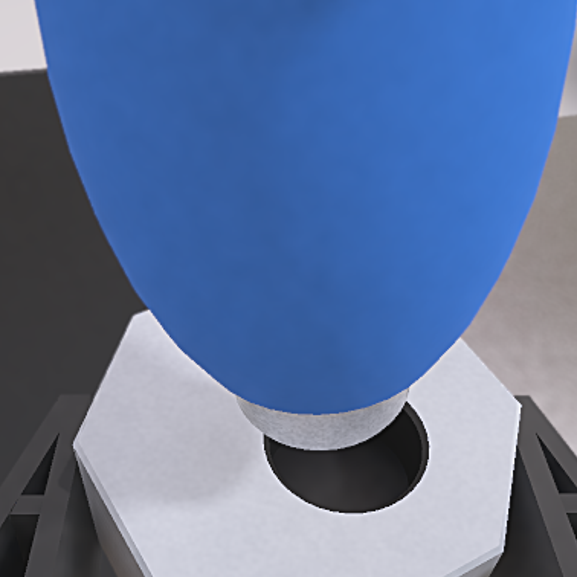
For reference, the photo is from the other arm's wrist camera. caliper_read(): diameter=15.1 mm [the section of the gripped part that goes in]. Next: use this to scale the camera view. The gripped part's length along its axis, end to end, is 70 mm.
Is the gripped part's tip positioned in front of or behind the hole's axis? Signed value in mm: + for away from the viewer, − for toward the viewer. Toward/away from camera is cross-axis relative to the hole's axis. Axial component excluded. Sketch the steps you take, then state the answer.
Tip at (321, 384), hole at (346, 440)
Gap along the axis ≈ 11.5 mm
Pushed straight in, it lands at (310, 456)
Its miss has a component of 21.7 px toward the viewer
Scale that way ≈ 8.43 px/mm
Offset = 21.7 / 8.43 = 2.6 mm
Answer: -2.6
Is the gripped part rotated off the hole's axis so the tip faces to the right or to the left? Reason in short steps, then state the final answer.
Tip at (321, 384)
30 mm back along its center line: (306, 56)
If it were straight, that would be at (368, 73)
The difference has a component of 65.3 px to the left
At about 16.73 px/mm, that's 65.3 / 16.73 = 3.9 mm
Its rear end leans asin(3.9 / 30) = 7° that way, so its tip points to the right
Answer: Right
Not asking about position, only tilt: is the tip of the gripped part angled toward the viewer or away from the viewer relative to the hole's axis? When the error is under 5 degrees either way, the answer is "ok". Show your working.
If it were straight, the gripped part would be seen about 38° from end-on
It's seen about 41° from end-on
Its rear end leans 41 - 38 = 3° away from the viewer, so its tip points toward the viewer
Answer: ok
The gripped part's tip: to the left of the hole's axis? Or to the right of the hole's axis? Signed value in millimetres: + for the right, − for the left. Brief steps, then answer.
Tip at (321, 384), hole at (346, 440)
Gap along the axis ≈ 11.5 mm
Pushed straight in, it lands at (310, 456)
Its miss has a component of 32.2 px to the left
Scale that way ≈ 10.19 px/mm
Offset = 32.2 / 10.19 = 3.2 mm
Answer: -3.2
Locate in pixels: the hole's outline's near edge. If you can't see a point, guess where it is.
(335, 506)
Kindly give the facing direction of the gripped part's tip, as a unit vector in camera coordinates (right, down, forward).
[0.07, 0.62, 0.78]
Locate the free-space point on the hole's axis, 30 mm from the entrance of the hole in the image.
(395, 205)
